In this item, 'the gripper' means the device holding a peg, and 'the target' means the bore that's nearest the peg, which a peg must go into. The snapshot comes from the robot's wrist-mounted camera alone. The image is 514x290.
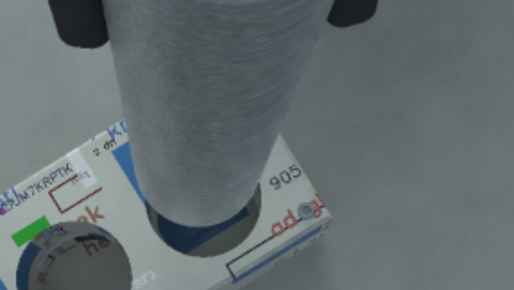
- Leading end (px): (197, 163)
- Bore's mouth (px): (203, 199)
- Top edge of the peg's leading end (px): (197, 101)
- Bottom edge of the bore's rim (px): (203, 257)
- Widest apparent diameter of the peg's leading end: 127 px
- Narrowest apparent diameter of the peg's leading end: 124 px
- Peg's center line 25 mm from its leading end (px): (200, 138)
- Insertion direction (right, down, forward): [0.02, 0.02, 1.00]
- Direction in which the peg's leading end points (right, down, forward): [-0.05, 0.03, 1.00]

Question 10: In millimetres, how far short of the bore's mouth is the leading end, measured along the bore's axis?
Unclear from nearly end-on: probably 24 to 51 mm. A look from the side would settle it.
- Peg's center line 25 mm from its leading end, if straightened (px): (192, 138)
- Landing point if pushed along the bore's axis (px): (202, 186)

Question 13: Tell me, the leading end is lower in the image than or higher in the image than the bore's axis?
Higher

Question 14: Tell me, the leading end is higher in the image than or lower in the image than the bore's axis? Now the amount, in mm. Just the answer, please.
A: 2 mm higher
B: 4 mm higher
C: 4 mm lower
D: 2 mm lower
B

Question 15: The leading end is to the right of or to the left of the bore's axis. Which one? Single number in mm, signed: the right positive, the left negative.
0

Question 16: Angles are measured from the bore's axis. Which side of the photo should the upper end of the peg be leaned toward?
The left.

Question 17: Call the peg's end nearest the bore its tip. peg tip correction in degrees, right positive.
4
